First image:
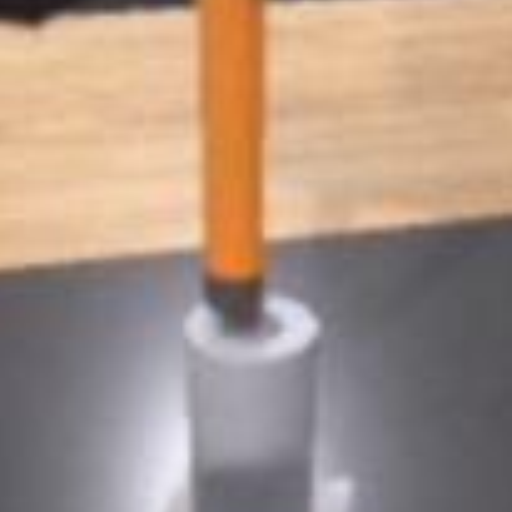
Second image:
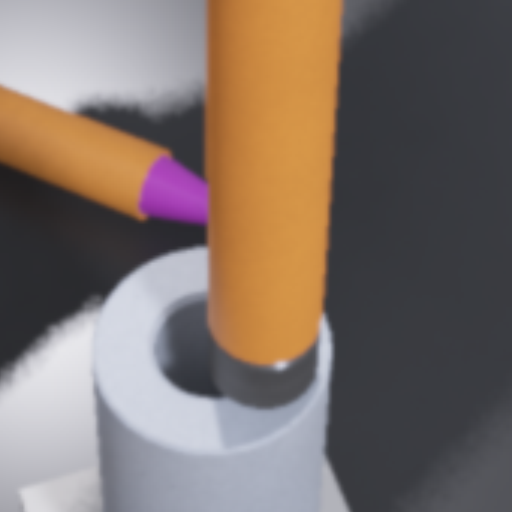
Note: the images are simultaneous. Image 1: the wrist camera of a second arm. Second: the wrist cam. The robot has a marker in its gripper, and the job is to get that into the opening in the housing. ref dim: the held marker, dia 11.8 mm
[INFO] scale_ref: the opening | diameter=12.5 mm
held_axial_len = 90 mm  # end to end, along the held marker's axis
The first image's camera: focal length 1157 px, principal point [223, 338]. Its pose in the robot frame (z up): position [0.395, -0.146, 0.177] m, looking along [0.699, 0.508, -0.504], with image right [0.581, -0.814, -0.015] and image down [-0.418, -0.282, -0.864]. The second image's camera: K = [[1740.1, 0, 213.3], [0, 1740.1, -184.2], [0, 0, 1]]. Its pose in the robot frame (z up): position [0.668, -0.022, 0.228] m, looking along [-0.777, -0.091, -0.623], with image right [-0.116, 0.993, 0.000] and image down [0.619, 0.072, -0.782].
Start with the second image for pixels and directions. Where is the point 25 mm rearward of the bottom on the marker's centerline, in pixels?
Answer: [267, 215]

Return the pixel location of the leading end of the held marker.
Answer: [263, 365]

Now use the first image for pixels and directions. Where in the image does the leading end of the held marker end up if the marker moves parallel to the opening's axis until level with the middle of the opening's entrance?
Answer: [234, 310]

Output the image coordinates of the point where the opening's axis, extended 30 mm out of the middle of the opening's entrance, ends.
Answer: [250, 181]

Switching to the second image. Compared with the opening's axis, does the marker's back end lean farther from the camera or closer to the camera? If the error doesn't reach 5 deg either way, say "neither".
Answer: neither

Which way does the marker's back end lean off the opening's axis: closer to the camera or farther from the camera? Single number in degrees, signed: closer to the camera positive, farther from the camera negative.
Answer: 0

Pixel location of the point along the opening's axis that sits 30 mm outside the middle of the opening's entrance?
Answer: [210, 161]

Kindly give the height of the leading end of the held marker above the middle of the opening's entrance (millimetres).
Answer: 1

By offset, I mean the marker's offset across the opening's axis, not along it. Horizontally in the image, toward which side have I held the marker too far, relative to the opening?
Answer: The right.

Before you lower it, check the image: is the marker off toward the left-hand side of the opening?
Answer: No

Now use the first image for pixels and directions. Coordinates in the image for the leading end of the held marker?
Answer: [234, 305]

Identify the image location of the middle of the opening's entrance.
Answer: [251, 324]

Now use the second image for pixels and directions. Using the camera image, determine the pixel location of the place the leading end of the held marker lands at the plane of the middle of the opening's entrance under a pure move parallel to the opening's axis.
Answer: [262, 372]

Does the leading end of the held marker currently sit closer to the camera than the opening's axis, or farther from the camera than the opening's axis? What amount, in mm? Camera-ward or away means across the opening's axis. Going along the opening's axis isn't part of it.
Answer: 3 mm closer

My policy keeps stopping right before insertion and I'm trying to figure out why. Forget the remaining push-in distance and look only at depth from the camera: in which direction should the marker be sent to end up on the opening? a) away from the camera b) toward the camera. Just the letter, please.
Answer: a

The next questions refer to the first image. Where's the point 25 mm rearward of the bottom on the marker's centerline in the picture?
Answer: [233, 188]

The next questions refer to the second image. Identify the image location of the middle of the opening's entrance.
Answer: [211, 343]
